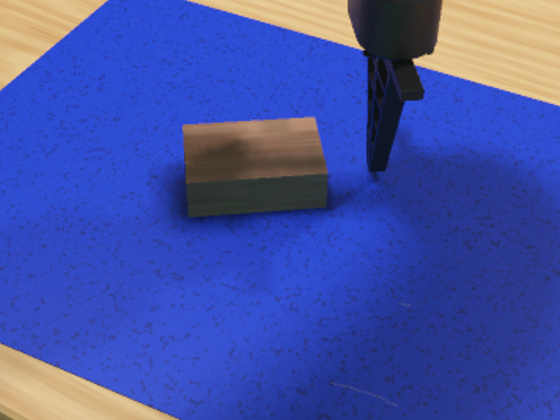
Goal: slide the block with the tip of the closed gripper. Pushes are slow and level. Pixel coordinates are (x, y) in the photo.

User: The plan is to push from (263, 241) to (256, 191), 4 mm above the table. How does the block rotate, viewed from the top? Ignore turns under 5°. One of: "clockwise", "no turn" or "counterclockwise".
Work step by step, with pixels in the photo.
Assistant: In the photo, it goes mostly up.
The center of mass is at (253, 165). Projected to the push's height, it's at (253, 175).
The push's line passes through the center of mass.
Pushing up, through the center of mass, slides it with almost no turn.
Answer: no turn
